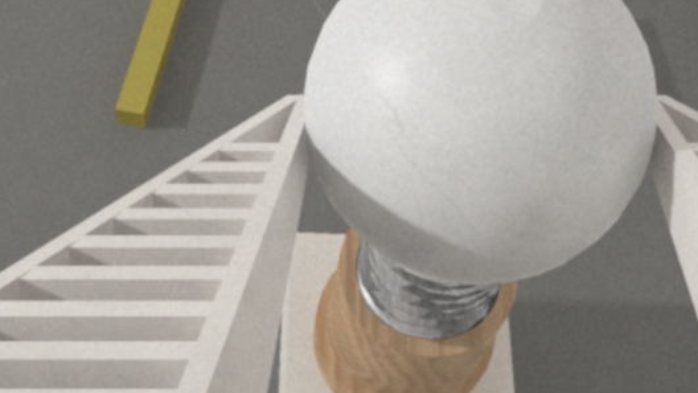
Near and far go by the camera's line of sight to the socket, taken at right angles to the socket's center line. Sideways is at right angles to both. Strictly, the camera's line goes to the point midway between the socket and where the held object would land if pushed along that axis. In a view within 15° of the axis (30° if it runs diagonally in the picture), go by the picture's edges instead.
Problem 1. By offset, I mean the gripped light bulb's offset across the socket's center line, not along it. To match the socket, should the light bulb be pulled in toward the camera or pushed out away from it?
Pushed out
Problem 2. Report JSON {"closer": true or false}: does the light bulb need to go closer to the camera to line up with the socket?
{"closer": false}
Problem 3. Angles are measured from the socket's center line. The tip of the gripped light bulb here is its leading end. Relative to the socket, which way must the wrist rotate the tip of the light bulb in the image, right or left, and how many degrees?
Left, 2 degrees
